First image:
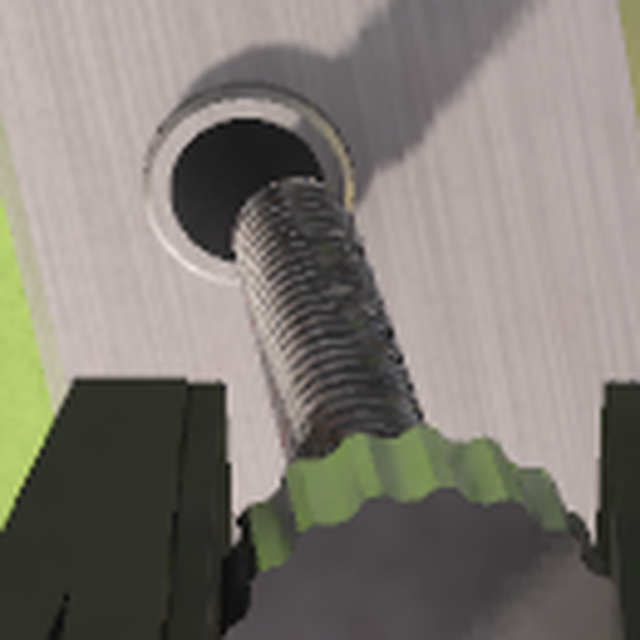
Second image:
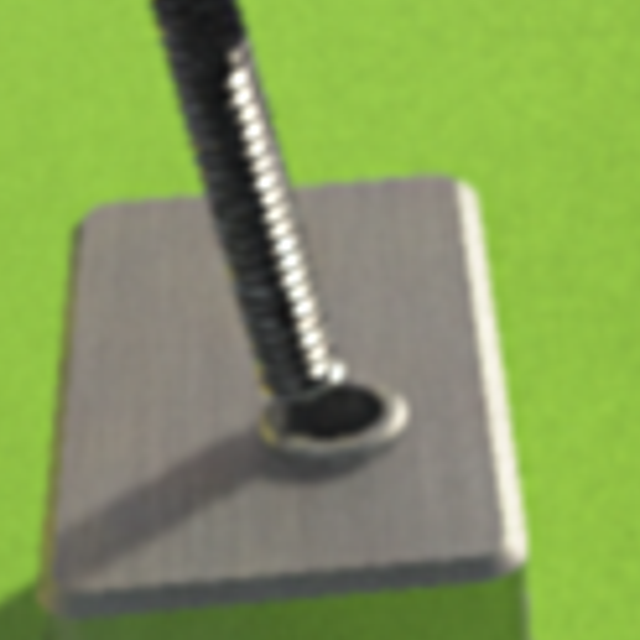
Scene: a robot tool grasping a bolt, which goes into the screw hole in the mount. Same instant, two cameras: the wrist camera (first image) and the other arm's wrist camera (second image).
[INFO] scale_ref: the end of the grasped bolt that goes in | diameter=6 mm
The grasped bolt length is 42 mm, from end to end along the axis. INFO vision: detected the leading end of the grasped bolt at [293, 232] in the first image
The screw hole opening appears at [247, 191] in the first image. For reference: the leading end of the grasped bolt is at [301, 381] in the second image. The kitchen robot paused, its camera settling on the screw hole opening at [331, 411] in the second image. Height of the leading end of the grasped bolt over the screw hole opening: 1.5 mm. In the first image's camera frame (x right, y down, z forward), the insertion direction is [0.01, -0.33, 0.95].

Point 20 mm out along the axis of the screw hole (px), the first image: [222, 358]
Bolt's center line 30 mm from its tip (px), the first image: [377, 517]
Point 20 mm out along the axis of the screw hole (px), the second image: [304, 155]
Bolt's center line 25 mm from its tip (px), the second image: [209, 57]
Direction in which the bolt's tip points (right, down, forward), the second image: [0.20, 0.79, 0.57]
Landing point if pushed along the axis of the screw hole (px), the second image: [303, 399]
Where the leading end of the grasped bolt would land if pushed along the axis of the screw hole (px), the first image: [294, 221]
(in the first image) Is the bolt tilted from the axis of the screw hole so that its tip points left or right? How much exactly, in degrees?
Left, 8 deg
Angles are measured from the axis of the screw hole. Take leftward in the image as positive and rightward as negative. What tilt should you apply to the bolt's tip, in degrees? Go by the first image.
-8°
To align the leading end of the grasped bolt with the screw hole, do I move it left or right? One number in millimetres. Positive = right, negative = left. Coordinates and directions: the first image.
-2
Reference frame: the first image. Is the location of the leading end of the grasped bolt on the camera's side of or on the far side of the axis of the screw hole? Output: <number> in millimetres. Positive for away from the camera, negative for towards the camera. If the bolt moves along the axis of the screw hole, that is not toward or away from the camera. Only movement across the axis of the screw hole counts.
1
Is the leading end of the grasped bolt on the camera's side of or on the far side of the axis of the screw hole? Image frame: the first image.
Far side
